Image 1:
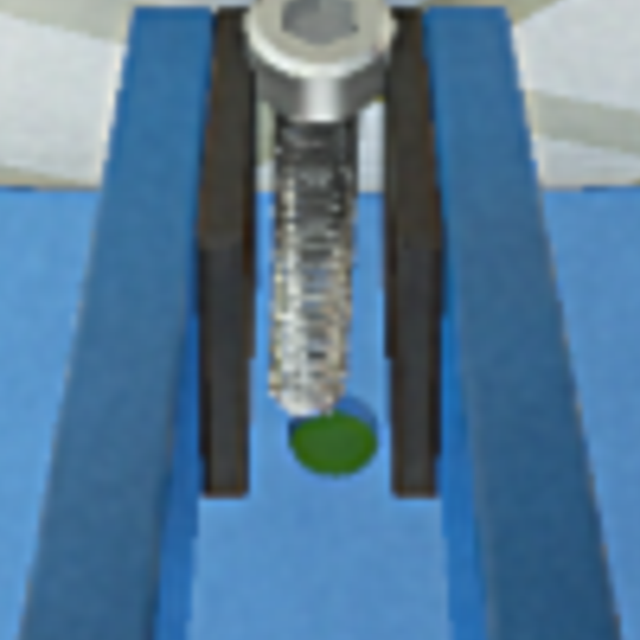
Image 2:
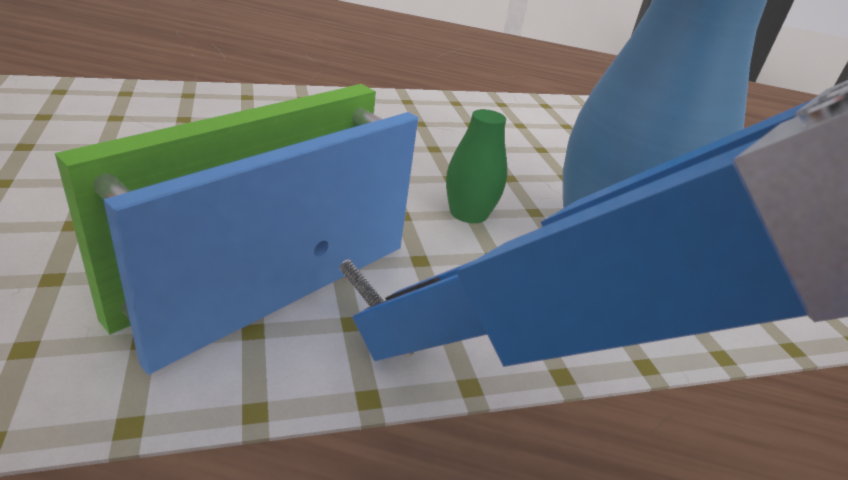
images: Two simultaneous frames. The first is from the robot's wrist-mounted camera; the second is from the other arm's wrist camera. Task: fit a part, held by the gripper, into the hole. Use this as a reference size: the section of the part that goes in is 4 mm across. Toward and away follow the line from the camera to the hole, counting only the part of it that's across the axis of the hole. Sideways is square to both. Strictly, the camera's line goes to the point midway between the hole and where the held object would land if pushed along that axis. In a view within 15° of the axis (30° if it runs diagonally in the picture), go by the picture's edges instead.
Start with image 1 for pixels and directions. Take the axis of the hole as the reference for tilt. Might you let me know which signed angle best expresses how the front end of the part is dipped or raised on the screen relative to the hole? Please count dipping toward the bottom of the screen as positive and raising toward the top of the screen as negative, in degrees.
+18°
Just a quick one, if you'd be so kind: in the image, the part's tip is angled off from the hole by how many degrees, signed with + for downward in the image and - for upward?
+18°
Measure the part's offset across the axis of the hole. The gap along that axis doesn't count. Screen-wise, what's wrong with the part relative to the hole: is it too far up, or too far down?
It's too far up on the screen.
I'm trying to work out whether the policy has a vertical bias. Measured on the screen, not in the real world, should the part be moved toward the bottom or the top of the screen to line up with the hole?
Bottom
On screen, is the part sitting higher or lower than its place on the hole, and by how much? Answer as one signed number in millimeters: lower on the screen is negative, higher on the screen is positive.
+1 mm
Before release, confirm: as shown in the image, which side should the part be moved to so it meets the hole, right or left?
Right
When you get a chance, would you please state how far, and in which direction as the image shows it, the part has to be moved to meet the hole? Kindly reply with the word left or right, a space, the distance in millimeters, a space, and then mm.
right 1 mm
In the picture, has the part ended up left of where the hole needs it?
Yes
